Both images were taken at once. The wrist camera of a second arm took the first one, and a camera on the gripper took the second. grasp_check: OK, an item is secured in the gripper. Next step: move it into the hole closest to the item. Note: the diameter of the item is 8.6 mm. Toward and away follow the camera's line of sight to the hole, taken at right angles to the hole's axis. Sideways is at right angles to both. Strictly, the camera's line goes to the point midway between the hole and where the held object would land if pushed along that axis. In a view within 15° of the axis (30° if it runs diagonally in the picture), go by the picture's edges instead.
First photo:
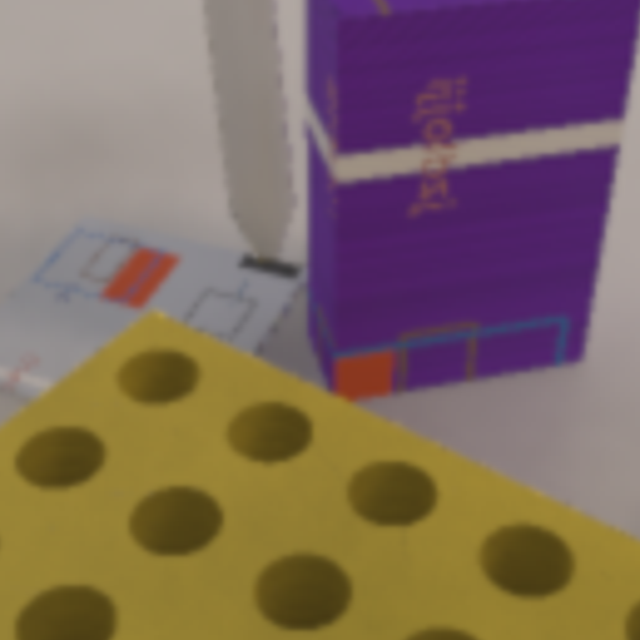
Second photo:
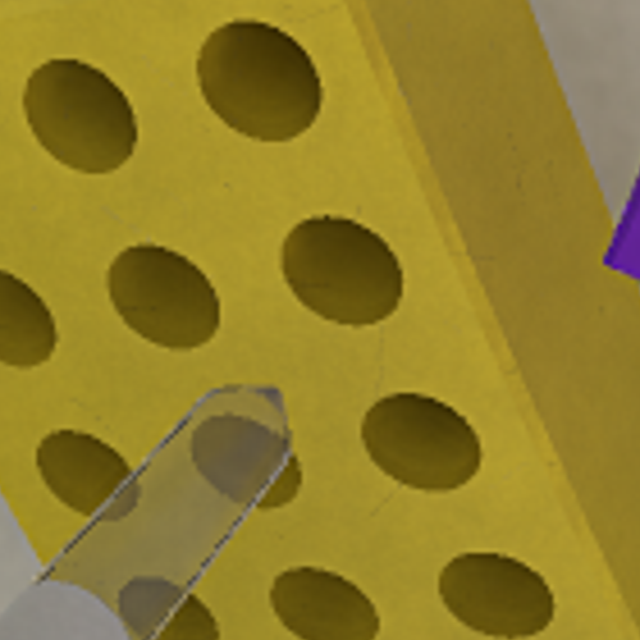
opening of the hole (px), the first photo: (270, 431)
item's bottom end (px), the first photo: (268, 260)
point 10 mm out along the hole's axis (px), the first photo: (268, 379)
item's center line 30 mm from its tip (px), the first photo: (242, 39)
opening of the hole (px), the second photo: (341, 271)
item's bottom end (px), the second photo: (271, 397)
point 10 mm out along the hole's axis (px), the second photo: (305, 327)
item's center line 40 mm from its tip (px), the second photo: (74, 634)
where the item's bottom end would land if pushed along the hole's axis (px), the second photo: (371, 239)
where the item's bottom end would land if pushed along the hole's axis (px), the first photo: (272, 405)

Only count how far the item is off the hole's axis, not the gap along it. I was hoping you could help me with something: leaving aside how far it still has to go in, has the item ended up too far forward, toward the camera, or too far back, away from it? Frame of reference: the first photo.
back

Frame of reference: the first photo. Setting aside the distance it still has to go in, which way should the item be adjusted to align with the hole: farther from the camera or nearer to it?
Nearer

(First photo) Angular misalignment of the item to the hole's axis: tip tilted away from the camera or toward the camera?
toward

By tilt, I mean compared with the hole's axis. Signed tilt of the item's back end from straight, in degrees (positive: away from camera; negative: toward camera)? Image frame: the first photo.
+11°

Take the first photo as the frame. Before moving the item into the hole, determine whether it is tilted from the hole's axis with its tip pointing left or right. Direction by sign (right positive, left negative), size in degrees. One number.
4

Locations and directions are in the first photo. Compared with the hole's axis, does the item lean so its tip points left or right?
right
